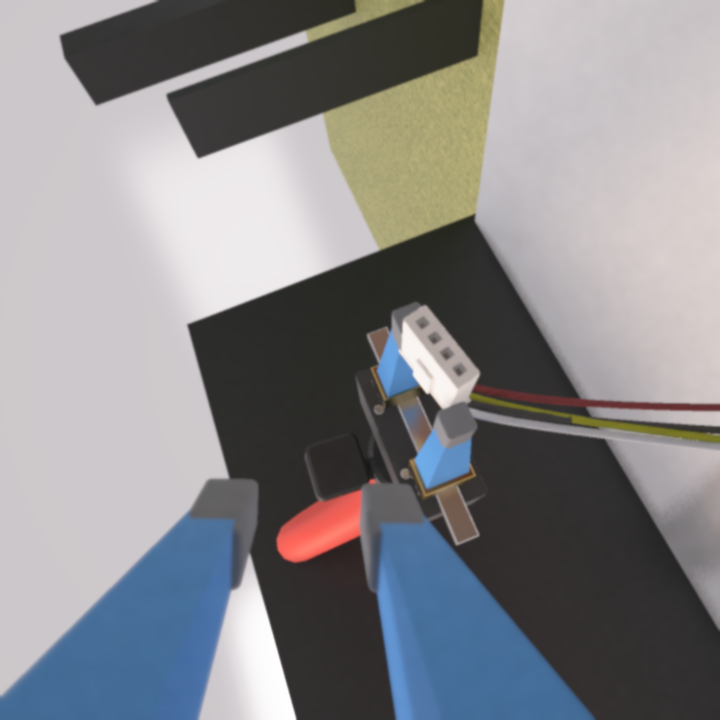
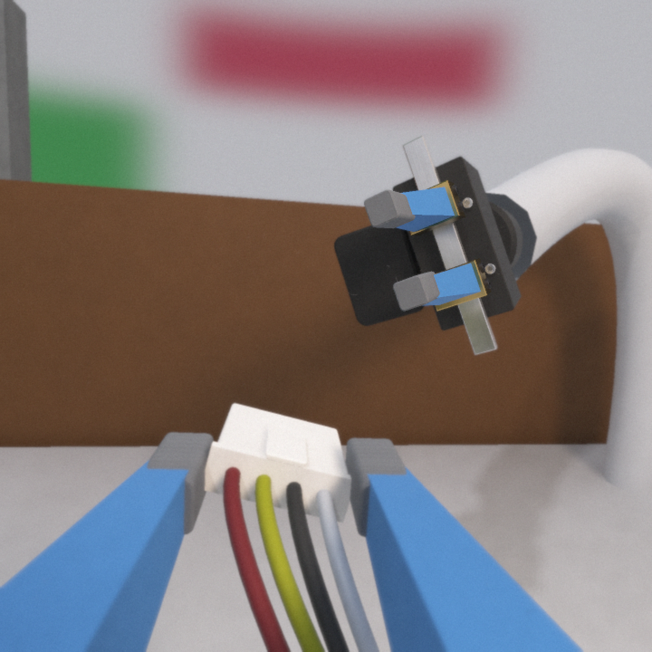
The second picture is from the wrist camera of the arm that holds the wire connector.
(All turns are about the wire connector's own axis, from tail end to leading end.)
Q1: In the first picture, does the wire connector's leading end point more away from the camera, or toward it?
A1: Toward
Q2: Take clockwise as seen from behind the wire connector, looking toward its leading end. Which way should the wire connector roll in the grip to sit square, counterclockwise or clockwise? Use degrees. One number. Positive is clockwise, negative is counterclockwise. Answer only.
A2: -13
